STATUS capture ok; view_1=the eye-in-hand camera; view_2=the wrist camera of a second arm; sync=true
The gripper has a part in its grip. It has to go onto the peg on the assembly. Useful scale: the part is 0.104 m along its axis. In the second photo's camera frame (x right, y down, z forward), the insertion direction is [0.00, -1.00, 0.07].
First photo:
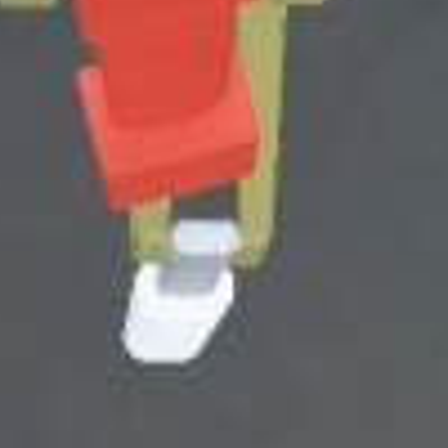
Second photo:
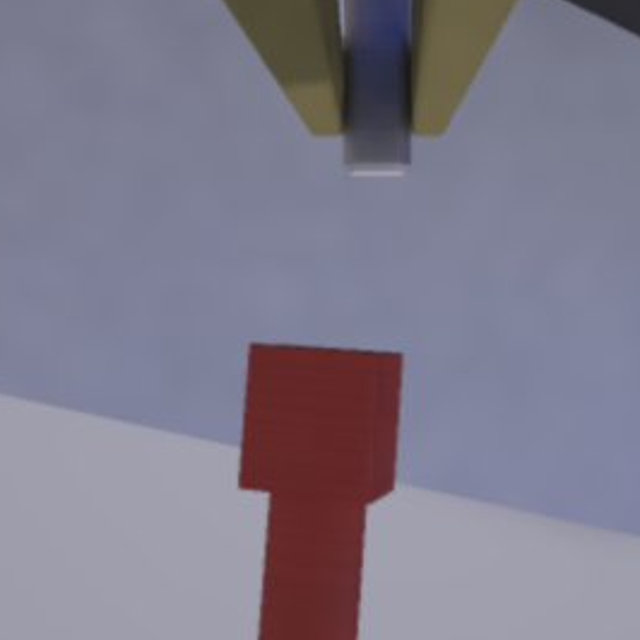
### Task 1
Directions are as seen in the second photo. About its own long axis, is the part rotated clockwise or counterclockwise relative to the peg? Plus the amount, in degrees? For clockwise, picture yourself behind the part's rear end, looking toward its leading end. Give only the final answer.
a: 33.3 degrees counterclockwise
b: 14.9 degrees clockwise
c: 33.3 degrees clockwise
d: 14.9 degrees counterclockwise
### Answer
d
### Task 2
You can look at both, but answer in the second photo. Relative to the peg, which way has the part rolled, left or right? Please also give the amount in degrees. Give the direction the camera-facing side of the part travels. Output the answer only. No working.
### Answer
left, 14.9 degrees
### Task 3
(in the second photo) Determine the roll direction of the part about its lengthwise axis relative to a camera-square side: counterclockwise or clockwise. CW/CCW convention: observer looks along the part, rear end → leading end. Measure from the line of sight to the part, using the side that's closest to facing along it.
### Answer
counterclockwise
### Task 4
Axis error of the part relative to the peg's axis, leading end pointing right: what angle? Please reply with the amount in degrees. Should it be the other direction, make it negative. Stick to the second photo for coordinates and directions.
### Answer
3.9
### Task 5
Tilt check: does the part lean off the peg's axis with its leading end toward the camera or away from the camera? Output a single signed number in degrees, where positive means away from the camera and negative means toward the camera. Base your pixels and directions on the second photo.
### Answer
0.1
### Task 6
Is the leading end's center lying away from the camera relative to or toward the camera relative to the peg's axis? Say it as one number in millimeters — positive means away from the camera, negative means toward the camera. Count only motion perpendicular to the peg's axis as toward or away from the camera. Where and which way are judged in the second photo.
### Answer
-7.7
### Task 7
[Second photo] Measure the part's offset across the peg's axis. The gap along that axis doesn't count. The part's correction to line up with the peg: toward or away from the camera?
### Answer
Away
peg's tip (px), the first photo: (207, 234)
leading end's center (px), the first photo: (170, 144)
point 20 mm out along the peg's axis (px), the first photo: (217, 211)
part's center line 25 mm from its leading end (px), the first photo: (168, 99)
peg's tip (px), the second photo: (377, 173)
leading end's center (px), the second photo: (328, 348)
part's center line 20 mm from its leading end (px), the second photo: (319, 470)
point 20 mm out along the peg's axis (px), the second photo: (377, 286)
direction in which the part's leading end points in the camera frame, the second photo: [0.07, -0.99, 0.08]
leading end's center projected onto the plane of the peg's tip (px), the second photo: (329, 164)
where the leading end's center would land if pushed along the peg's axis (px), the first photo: (160, 187)
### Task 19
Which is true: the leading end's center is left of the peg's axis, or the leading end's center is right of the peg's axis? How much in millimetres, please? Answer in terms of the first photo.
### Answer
left, 8.0 mm
